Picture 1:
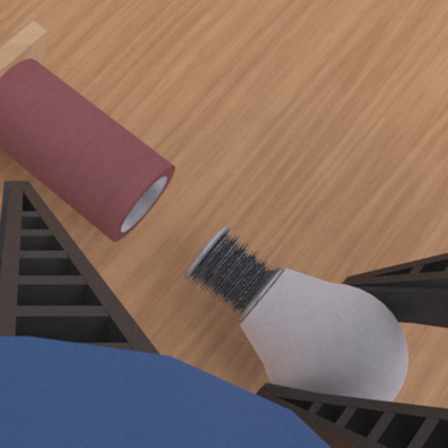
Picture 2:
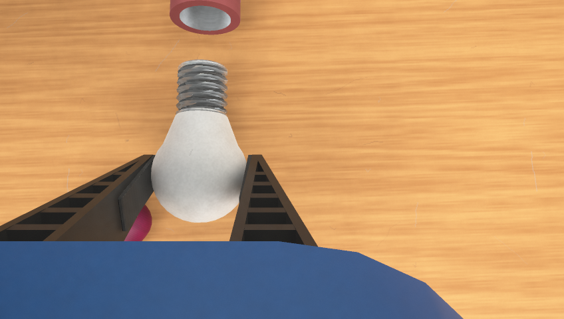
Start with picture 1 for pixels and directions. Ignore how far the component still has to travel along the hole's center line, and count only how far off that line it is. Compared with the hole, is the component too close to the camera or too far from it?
Too close
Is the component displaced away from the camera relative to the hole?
No
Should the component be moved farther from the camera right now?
Yes
